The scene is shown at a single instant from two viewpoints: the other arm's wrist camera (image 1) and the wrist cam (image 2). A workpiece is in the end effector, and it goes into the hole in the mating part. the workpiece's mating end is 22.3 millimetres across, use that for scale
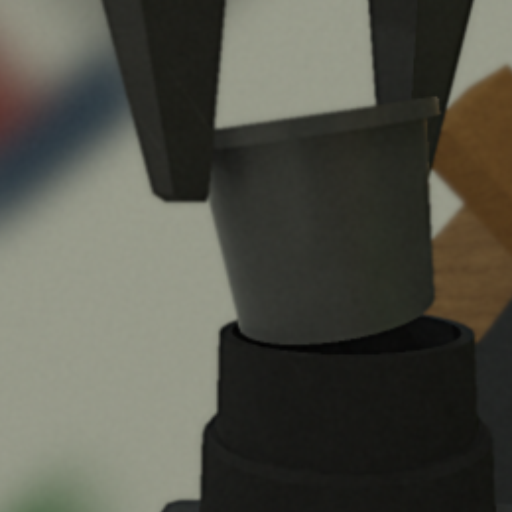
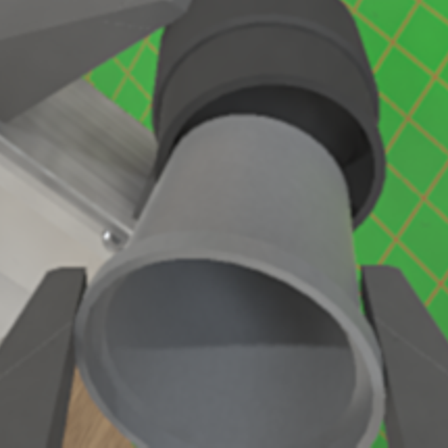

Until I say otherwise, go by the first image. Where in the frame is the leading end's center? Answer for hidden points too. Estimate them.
[336, 308]
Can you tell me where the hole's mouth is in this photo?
[346, 328]
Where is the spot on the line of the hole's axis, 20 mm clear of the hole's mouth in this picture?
[345, 154]
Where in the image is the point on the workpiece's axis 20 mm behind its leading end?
[311, 133]
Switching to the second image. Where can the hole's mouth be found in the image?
[270, 172]
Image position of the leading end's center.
[255, 192]
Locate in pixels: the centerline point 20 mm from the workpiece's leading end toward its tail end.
[226, 353]
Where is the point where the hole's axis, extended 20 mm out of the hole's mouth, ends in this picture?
[285, 327]
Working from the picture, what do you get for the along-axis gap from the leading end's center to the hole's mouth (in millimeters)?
2.5 mm
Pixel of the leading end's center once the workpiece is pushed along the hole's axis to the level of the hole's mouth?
[254, 176]
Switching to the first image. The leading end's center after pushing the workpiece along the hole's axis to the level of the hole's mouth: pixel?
[337, 331]
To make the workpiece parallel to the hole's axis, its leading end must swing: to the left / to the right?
left
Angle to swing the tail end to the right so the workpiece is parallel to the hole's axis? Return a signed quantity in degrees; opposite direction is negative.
+8
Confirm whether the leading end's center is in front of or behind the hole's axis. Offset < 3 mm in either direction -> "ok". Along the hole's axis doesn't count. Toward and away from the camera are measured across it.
ok
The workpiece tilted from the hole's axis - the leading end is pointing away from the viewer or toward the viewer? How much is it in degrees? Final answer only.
away, 7°
